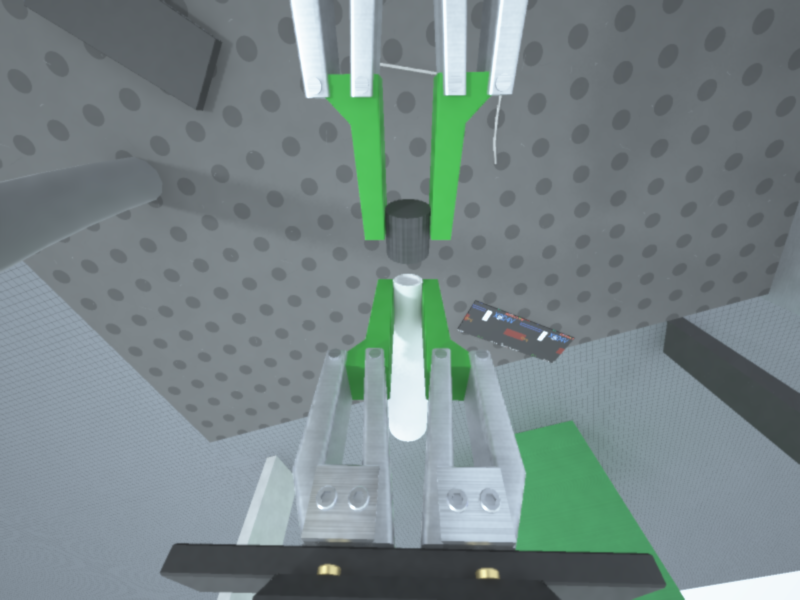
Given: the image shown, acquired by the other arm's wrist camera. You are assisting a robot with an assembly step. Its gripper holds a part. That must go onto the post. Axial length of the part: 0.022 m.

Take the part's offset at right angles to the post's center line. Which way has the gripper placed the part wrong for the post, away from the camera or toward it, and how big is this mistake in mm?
Toward the camera, 4 mm.

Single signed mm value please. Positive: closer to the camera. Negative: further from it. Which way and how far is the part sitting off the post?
4

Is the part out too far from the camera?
No

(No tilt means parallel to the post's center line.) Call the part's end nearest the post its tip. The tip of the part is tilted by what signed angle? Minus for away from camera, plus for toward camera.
-10°

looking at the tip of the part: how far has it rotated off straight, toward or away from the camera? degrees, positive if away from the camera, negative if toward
+10°

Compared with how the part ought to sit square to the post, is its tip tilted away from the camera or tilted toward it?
Away from the camera
